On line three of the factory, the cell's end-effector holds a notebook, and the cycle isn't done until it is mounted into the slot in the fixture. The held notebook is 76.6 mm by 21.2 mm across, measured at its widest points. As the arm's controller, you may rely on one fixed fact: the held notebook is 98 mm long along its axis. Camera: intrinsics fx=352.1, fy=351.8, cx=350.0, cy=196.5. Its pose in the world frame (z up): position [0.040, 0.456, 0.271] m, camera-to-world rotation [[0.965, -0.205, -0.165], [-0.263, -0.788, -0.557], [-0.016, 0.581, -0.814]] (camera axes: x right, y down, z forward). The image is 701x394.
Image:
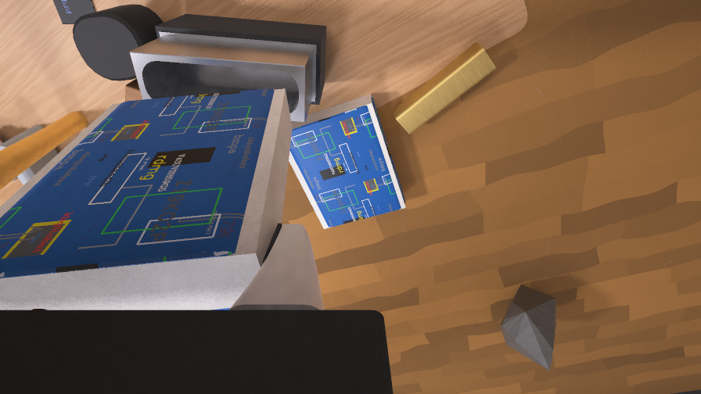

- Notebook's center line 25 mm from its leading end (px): (189, 143)
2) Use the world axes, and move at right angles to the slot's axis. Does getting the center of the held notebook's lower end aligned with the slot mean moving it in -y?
No
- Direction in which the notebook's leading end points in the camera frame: [-0.08, -0.62, 0.78]
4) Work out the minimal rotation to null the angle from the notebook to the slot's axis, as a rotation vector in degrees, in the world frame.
[-4, -4, 0]
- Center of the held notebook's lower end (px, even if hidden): (205, 116)
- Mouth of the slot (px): (221, 89)
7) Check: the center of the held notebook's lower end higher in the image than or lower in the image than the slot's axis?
Lower
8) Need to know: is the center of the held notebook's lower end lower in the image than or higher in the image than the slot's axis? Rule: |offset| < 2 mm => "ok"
Lower
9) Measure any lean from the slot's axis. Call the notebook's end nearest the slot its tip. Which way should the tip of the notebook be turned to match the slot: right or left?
Right
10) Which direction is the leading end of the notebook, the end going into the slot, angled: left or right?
left
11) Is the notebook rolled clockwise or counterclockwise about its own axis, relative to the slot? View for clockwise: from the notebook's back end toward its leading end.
Counterclockwise
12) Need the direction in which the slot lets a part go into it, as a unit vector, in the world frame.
[0.00, 0.00, -1.00]
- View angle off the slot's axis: 27°
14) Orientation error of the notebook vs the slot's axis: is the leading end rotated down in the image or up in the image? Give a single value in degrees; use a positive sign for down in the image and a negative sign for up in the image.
-3
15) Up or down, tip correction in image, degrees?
Down 3°
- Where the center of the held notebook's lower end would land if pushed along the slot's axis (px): (223, 96)
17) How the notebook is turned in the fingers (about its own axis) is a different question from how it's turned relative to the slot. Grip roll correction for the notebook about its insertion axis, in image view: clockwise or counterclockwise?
clockwise
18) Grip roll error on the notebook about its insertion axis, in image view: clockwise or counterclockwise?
counterclockwise
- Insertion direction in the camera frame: [0.02, -0.58, 0.81]
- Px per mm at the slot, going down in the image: 2.0
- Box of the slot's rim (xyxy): [143, 60, 298, 115]
